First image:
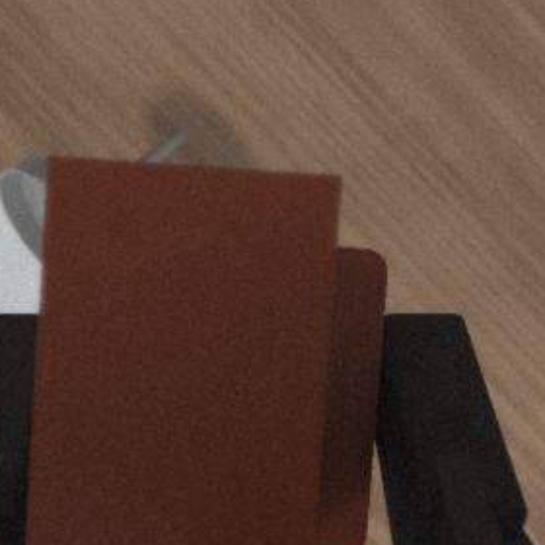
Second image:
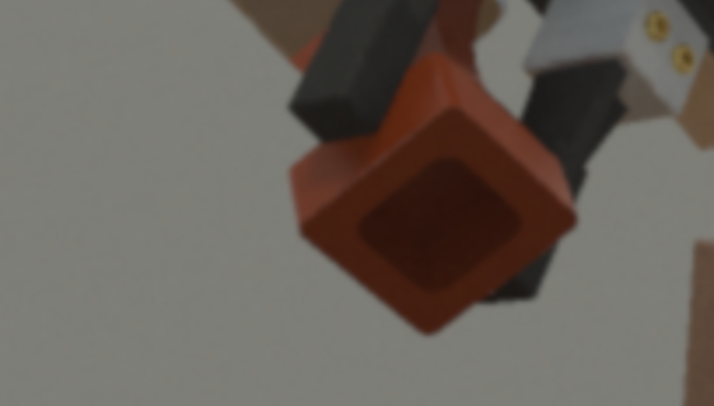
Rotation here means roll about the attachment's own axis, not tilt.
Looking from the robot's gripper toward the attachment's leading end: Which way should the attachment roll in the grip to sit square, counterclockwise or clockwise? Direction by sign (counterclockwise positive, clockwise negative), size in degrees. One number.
4
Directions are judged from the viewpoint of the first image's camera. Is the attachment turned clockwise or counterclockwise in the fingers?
Clockwise
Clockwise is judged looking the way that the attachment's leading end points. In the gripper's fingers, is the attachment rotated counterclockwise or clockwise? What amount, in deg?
Clockwise, 4 degrees
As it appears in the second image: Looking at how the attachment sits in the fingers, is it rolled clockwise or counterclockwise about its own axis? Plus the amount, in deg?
Counterclockwise, 4 degrees
